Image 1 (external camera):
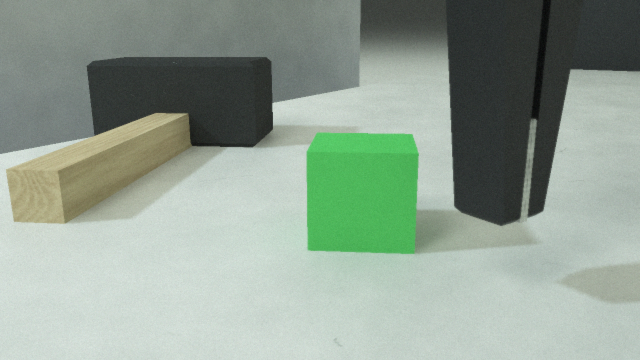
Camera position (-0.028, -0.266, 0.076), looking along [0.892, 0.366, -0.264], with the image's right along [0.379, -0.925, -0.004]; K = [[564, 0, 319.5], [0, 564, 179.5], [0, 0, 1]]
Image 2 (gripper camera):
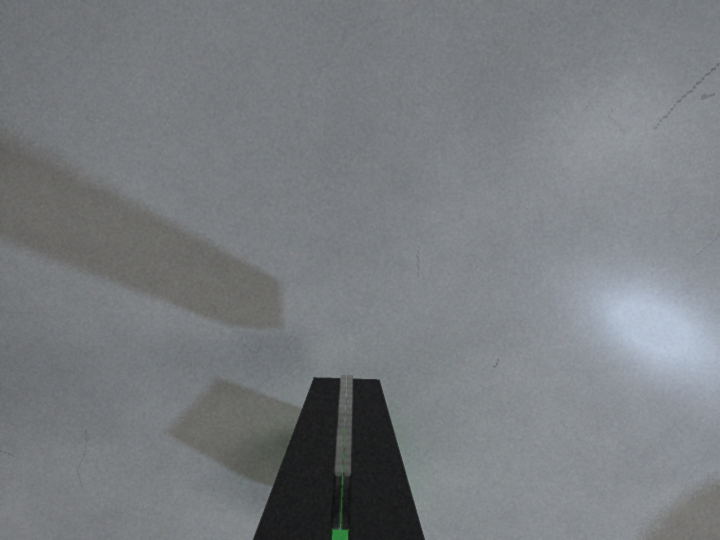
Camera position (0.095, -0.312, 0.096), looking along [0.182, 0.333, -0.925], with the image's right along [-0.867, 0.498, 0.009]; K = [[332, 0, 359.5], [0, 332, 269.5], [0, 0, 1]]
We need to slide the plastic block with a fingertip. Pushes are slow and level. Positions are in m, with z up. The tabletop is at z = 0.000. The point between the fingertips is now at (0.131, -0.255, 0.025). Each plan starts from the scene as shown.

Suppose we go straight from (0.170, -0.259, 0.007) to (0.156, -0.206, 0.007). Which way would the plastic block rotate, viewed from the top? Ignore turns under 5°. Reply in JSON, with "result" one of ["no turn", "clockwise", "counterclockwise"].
{"result": "clockwise"}

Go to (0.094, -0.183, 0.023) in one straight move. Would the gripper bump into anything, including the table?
No

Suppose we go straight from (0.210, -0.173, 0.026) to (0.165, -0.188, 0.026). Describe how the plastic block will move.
It slides, and turns counterclockwise by about 40° (seen from above).

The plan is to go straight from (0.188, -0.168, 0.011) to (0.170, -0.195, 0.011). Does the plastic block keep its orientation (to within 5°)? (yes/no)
no

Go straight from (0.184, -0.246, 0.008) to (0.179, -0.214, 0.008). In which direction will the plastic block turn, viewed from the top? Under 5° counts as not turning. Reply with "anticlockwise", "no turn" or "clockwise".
anticlockwise

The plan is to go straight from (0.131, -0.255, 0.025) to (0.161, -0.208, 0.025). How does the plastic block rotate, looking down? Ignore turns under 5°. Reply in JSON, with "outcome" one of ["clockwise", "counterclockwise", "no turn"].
{"outcome": "counterclockwise"}

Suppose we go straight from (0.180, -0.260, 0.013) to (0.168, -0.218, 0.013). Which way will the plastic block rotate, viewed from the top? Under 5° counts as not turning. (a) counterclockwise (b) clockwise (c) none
c

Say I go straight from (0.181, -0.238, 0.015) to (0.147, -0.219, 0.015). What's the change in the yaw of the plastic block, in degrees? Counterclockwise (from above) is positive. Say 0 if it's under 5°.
-38

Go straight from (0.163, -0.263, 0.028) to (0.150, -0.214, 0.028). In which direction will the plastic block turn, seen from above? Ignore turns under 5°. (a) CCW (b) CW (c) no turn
b

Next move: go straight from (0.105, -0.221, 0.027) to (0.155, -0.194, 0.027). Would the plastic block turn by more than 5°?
Yes

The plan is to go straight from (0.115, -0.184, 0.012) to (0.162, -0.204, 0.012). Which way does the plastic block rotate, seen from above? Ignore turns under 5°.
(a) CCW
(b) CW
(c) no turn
b

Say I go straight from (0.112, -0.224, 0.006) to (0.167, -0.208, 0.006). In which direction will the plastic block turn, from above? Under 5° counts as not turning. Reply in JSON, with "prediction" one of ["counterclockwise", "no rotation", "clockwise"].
{"prediction": "counterclockwise"}

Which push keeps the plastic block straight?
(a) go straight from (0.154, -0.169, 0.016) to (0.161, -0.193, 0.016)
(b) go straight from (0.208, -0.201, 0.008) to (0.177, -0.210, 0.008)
(a)

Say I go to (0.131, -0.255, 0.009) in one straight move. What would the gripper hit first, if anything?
Nothing
